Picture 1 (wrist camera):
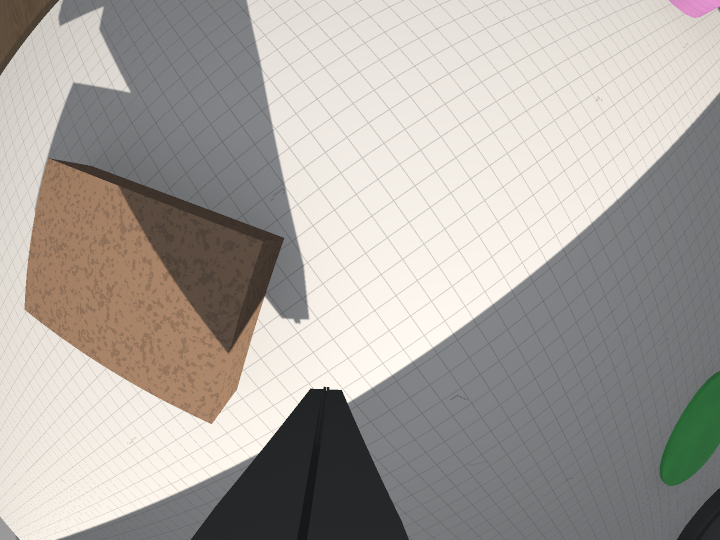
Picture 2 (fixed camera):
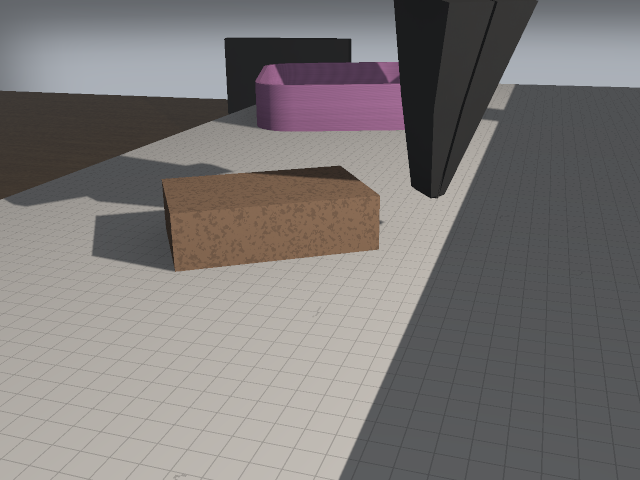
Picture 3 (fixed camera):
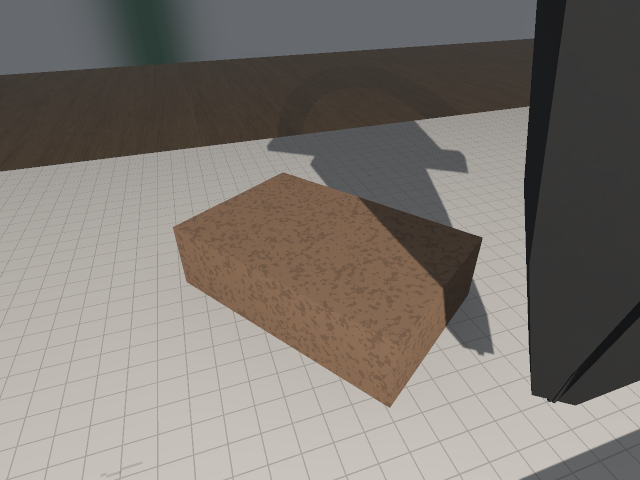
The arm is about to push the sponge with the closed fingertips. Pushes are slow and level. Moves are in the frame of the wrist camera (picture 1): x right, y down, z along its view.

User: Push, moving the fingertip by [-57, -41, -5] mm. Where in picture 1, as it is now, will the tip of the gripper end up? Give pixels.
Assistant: [162, 283]

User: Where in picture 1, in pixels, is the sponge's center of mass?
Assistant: [131, 277]

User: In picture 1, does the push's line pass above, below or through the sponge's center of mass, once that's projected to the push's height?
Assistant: Above it

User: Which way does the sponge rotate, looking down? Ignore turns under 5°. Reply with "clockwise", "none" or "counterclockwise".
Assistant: counterclockwise

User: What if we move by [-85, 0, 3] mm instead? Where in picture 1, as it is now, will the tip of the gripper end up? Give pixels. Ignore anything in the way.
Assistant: [126, 381]

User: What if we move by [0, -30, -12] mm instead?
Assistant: [321, 323]

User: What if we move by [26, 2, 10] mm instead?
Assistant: [399, 398]
